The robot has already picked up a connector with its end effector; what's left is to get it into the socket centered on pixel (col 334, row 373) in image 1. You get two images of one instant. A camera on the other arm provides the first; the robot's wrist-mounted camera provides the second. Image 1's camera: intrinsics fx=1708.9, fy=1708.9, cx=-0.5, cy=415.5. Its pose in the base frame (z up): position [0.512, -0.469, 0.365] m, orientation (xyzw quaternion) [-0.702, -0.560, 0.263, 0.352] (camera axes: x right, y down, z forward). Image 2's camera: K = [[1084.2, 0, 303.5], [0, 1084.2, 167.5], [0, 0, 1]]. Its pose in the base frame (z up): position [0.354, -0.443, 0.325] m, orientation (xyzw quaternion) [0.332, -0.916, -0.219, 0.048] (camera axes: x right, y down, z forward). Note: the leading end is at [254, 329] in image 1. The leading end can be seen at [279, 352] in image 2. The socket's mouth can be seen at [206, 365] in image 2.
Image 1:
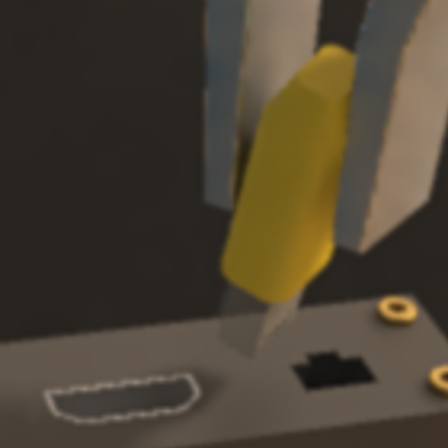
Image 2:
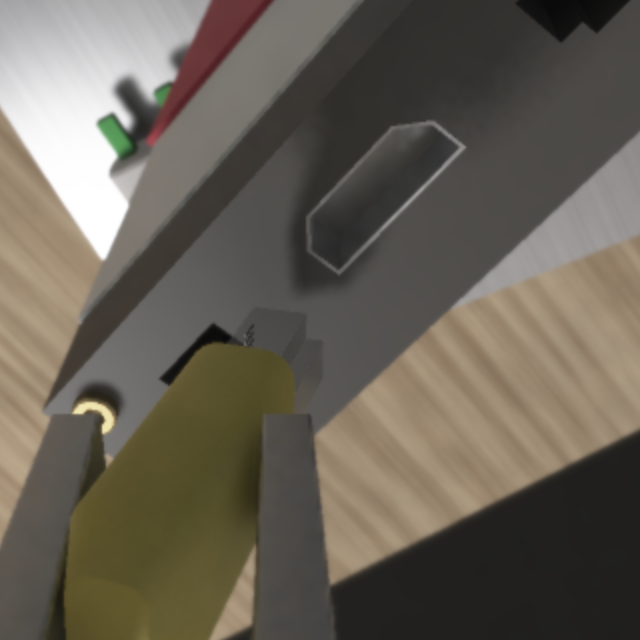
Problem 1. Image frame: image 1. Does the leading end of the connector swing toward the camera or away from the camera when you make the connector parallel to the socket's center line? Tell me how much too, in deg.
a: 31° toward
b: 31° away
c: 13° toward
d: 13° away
c
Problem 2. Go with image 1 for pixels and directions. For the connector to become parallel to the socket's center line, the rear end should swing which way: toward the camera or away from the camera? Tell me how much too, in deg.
13° away
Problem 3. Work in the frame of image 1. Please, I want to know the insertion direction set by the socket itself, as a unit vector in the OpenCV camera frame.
[-0.02, 0.79, 0.61]
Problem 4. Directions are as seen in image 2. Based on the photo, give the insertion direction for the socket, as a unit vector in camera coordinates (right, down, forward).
[0.06, -0.43, 0.90]
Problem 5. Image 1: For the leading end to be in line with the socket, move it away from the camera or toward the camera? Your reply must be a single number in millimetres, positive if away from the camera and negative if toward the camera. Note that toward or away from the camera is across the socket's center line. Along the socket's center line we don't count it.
3
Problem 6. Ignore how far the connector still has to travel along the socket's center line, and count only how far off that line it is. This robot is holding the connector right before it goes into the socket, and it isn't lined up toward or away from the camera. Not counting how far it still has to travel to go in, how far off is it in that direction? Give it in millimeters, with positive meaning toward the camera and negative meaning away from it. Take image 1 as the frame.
+3 mm
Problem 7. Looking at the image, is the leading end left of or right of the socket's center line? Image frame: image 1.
left
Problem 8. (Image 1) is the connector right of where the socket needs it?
no
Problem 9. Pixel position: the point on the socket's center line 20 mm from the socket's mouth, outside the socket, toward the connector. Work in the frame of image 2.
[183, 468]
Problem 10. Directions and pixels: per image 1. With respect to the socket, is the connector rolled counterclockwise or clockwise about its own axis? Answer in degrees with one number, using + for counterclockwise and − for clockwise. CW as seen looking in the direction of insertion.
39
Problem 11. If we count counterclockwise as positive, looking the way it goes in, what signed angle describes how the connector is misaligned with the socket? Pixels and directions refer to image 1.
39°
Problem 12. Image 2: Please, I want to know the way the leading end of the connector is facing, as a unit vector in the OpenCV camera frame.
[0.25, -0.28, 0.93]
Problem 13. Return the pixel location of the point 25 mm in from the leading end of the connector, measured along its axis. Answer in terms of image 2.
[214, 460]
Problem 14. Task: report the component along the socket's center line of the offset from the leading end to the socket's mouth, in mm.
8
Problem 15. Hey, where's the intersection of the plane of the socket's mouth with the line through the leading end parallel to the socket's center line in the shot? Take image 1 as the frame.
[248, 373]
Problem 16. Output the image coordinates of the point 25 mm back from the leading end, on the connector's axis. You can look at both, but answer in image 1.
[289, 214]
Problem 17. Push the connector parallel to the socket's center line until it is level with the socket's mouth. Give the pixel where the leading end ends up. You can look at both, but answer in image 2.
[284, 314]
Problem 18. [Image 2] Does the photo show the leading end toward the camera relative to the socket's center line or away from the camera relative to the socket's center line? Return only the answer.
toward
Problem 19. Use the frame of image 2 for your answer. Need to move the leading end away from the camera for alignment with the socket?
yes
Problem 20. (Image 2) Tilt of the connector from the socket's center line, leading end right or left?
right
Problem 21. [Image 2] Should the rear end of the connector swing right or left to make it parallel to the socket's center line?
right
